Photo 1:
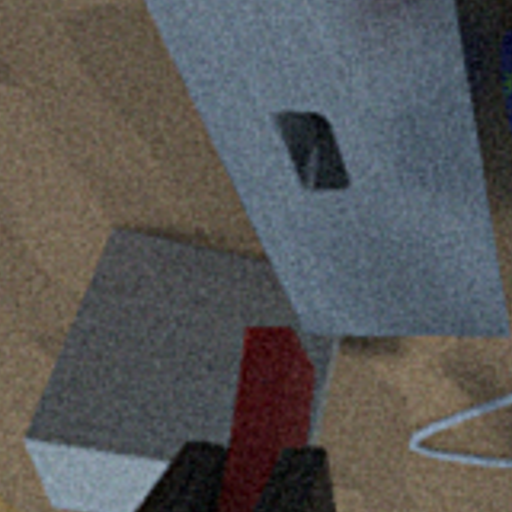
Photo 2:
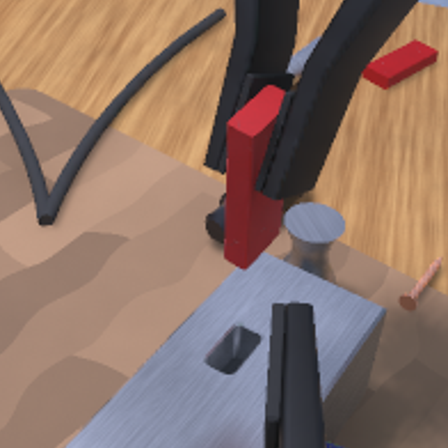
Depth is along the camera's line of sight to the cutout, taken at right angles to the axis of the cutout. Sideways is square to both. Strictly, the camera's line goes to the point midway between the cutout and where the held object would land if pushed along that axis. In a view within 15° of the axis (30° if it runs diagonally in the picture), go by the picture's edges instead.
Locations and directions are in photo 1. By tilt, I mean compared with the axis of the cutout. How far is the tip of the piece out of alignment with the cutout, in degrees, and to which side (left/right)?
7 degrees, left

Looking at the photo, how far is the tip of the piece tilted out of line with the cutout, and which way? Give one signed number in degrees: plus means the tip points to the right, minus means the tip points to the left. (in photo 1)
-7°

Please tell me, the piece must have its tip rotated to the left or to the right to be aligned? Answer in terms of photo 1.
To the right.

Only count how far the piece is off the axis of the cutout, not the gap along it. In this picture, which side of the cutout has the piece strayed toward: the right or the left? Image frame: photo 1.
It has strayed toward the right.

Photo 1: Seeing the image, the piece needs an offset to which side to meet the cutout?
The left

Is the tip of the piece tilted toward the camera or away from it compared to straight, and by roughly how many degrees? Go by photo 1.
Toward the camera, 7°

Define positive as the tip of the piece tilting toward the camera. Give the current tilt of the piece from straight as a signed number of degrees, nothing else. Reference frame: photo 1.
7

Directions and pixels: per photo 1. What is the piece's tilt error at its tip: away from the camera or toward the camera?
The tip is off by 7° toward the camera.
